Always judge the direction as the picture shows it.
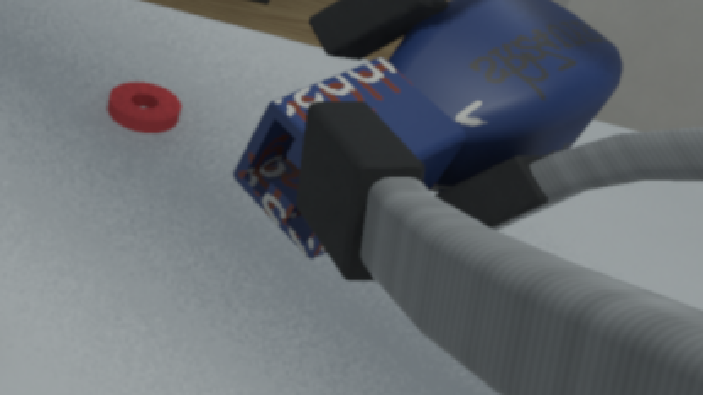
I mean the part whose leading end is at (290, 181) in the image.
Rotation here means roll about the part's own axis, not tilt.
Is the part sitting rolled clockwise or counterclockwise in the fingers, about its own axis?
Counterclockwise
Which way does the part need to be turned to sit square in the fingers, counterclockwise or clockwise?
Clockwise
